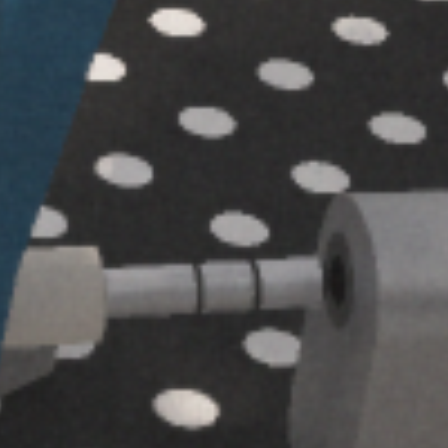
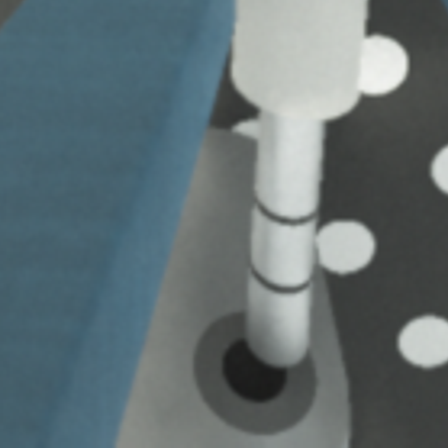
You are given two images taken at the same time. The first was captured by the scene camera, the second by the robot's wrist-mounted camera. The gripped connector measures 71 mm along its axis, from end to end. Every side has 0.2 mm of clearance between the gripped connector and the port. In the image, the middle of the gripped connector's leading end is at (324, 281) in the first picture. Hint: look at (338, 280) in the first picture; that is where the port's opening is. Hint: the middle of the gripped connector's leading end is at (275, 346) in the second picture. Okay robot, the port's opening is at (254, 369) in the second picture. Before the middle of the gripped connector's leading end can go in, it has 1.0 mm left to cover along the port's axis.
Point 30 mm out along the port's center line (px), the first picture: (111, 284)
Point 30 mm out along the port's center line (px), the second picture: (267, 111)
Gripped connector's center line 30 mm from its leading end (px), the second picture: (294, 79)
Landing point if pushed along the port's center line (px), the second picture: (275, 353)
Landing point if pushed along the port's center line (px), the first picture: (331, 281)

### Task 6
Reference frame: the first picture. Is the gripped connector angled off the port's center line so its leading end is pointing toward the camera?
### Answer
Yes

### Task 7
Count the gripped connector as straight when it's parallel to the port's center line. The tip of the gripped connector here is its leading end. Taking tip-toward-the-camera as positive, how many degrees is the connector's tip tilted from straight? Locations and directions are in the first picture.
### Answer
3 degrees

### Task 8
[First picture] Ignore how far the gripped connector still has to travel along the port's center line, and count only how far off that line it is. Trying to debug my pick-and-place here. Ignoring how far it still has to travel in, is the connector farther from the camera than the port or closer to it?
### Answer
Farther

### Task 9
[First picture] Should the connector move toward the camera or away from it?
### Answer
toward

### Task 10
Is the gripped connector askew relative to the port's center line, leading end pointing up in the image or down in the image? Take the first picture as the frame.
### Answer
Up
